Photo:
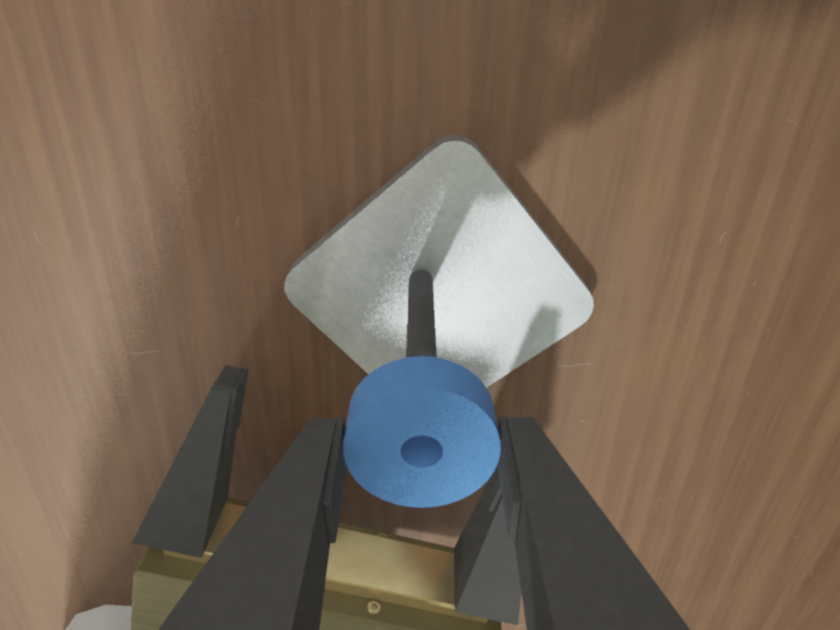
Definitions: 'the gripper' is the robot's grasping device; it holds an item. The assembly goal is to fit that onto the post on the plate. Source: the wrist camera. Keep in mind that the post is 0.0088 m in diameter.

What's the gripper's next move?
It's lined up and straight, so push it straight on.
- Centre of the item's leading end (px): (421, 416)
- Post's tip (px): (421, 363)
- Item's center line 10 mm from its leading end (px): (421, 444)
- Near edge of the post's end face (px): (421, 350)
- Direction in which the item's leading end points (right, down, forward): [0.00, -0.49, 0.87]
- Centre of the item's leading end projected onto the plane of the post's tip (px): (421, 363)
